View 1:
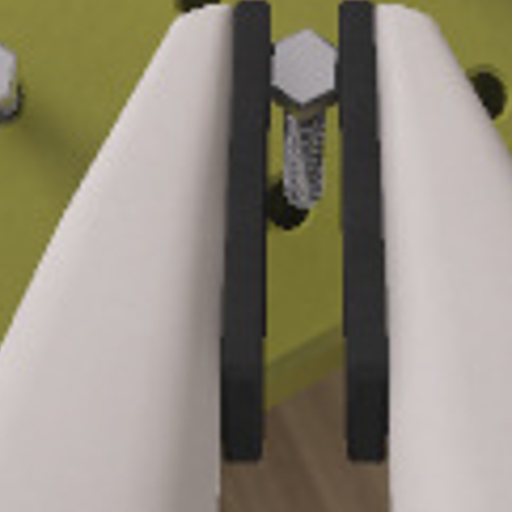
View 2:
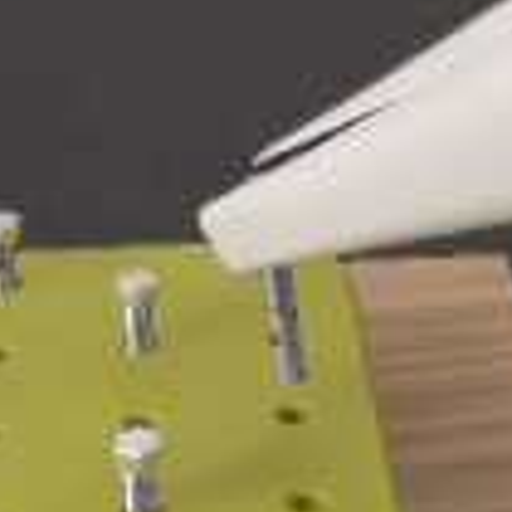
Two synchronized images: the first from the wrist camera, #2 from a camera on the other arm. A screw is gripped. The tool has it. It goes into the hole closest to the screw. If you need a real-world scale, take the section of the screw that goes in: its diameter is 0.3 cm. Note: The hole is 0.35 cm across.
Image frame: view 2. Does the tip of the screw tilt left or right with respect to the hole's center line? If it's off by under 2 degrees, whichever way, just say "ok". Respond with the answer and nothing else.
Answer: right

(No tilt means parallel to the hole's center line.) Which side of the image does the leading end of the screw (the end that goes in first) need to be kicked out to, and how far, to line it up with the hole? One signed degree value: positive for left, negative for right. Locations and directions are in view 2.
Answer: 7°

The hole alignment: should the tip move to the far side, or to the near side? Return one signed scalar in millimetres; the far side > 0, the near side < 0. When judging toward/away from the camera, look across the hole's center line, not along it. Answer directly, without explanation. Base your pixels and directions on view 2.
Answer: -1.4

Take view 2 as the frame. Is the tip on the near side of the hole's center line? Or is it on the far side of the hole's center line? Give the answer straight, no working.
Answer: far side

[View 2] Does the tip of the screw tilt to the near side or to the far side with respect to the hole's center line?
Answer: near side

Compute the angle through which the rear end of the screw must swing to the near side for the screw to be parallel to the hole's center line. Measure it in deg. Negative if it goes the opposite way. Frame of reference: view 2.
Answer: 3
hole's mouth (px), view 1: (287, 203)
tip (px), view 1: (304, 187)
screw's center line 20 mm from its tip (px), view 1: (304, 85)
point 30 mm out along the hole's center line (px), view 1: (279, 115)
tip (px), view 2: (294, 379)
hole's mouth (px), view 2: (294, 413)
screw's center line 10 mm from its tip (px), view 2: (281, 296)
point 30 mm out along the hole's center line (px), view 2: (289, 161)
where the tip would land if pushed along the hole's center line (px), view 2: (295, 406)
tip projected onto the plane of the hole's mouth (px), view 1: (304, 196)
